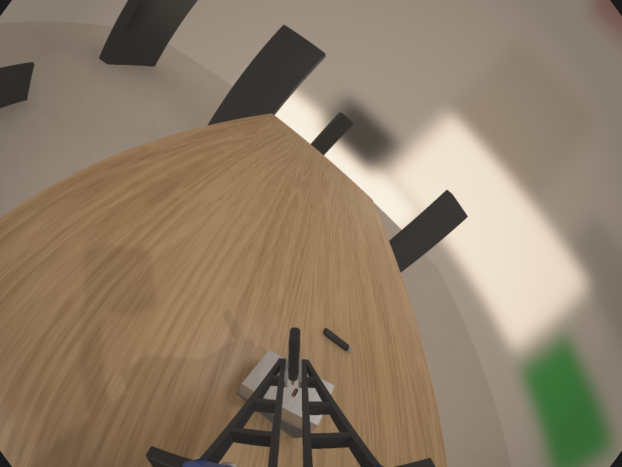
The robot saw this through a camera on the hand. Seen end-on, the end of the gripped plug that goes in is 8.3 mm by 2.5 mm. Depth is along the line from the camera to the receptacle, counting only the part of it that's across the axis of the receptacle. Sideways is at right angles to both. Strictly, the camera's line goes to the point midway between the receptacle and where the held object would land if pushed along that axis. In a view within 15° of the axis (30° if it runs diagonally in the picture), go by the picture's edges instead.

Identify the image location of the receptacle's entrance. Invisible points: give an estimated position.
(294, 392)
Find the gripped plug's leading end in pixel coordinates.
(293, 379)
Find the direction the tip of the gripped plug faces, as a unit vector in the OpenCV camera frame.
[-0.07, 0.91, 0.41]
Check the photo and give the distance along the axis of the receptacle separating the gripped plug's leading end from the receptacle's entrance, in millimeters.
31.7
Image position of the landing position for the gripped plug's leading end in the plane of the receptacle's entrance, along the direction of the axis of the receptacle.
(280, 398)
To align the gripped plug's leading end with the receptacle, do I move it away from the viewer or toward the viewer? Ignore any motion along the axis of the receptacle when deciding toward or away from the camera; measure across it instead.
Away
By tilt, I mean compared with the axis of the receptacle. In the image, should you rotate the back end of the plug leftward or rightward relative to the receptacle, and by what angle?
Rightward, 15°
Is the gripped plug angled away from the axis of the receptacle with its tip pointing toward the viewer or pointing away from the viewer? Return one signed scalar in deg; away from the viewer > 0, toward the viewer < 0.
8
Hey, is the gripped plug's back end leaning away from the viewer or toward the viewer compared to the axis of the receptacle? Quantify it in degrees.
8° toward
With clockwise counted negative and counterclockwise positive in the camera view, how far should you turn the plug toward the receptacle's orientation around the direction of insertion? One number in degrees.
-23°
